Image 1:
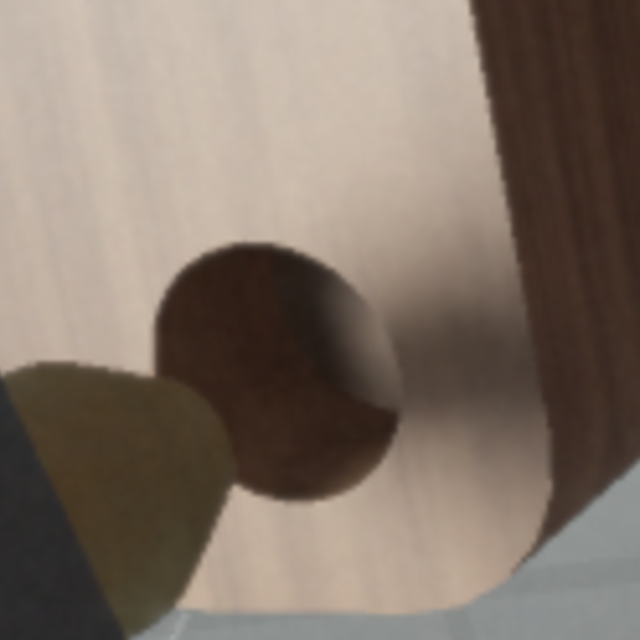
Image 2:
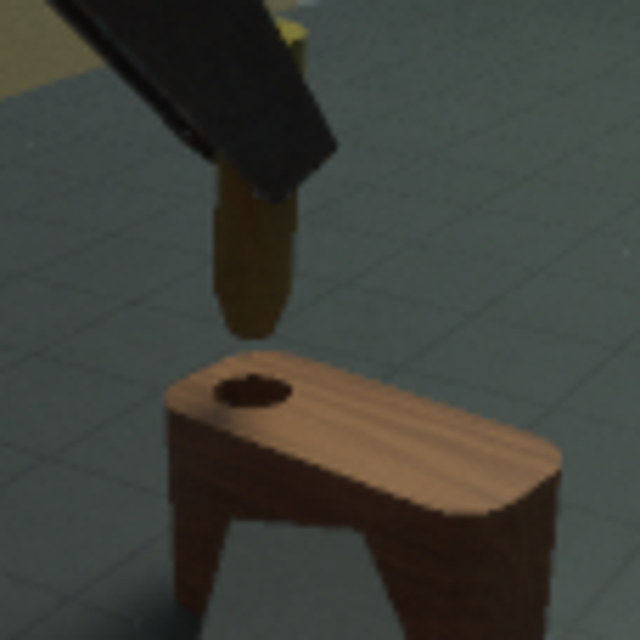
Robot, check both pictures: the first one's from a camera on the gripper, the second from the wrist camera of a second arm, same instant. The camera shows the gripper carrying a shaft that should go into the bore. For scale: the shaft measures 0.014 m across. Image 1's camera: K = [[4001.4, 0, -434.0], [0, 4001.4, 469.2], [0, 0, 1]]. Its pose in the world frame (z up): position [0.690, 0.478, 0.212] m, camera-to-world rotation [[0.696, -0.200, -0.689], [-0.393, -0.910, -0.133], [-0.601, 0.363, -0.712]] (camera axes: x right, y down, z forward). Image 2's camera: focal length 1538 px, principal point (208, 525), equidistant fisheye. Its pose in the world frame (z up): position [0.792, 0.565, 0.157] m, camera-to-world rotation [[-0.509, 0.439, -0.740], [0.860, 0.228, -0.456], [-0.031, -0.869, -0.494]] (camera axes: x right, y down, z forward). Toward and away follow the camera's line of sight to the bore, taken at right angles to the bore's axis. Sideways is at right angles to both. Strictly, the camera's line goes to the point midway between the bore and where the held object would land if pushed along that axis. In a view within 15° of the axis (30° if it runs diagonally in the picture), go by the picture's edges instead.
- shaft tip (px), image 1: (159, 457)
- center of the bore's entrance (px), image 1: (273, 373)
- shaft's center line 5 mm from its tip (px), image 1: (109, 483)
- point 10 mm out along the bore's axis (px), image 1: (178, 442)
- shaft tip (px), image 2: (250, 329)
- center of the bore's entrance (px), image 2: (252, 391)
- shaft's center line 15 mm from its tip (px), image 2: (254, 252)
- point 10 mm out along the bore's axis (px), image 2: (251, 339)
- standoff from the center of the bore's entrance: 12.0 mm
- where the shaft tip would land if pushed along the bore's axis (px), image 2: (252, 391)
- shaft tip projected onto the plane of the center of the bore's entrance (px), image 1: (274, 373)
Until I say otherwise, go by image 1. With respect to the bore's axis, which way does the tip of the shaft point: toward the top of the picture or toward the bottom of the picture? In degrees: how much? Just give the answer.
4° down
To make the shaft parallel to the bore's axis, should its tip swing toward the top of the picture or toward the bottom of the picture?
up
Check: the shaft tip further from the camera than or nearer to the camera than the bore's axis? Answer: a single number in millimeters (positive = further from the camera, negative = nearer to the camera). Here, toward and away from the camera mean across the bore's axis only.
0.0
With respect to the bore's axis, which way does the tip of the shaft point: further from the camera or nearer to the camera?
further
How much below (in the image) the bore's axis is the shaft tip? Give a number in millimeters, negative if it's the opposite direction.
0.0
